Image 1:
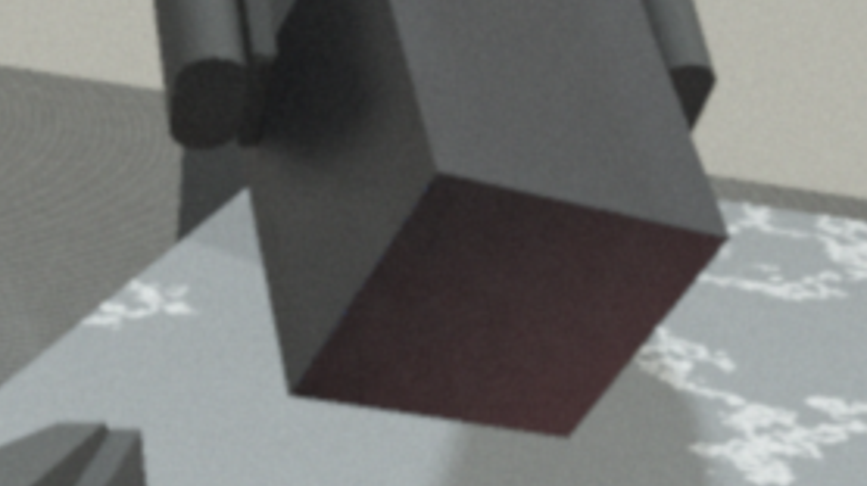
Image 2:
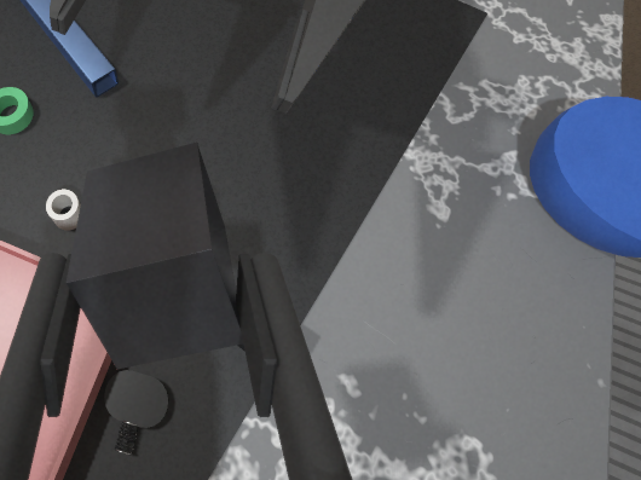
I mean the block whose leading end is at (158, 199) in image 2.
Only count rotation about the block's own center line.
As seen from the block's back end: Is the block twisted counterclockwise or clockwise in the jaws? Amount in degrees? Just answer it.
17° counterclockwise

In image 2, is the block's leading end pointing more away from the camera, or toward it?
away

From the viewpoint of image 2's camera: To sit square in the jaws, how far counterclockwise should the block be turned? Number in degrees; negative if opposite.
-17

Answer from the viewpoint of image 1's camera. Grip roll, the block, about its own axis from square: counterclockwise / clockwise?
clockwise

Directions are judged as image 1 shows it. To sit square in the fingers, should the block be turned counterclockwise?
yes
